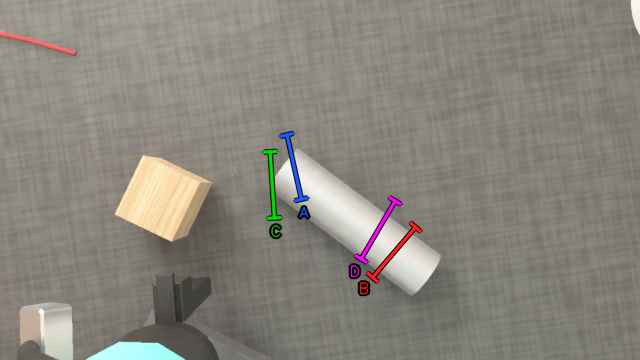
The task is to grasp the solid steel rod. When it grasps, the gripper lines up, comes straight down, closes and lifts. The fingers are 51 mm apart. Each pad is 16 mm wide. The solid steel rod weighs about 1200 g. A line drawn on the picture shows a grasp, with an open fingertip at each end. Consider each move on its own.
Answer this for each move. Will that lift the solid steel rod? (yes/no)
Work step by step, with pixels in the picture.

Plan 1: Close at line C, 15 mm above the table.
Open fingertips: (270, 151) and (274, 217)
Way in: clear.
The fingers overlap it by 23 mm from their tips.
They meet a corner or a slope.
That's too steep for friction to hold.
Answer: no

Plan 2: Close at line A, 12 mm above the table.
Open fingertips: (286, 134) and (301, 199)
Way in: a finger hits the solid steel rod at (310, 198).
Answer: no
